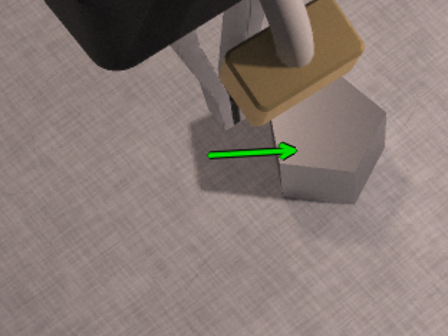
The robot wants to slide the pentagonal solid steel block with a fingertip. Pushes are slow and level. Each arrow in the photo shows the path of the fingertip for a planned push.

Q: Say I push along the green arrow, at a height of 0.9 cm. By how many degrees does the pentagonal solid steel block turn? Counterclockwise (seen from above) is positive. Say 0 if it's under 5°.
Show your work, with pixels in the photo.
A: The push goes from (210, 155) to (293, 150).
In the photo, it goes mostly right.
The center of mass is at (324, 140). Projected to the push's height, it's at (325, 150).
The push's line passes through the center of mass.
Pushing right, through the center of mass, slides it with almost no turn.
Answer: 0
